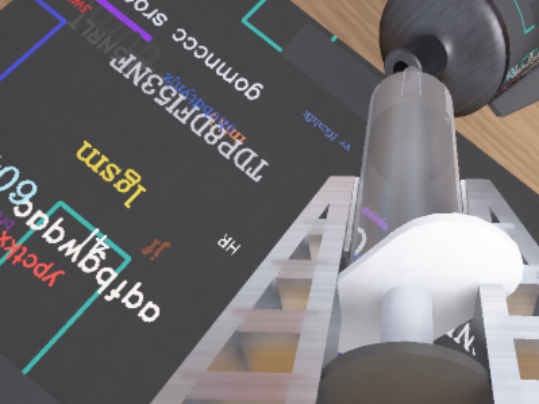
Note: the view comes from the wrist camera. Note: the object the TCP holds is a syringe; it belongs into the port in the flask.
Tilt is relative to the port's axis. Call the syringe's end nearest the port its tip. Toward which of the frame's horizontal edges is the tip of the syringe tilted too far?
Toward the top edge
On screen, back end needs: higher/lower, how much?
Higher, 24°
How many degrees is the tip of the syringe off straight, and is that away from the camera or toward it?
22°, away from the camera
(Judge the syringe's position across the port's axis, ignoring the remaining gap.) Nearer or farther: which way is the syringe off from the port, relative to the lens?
Nearer
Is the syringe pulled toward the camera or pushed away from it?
pulled
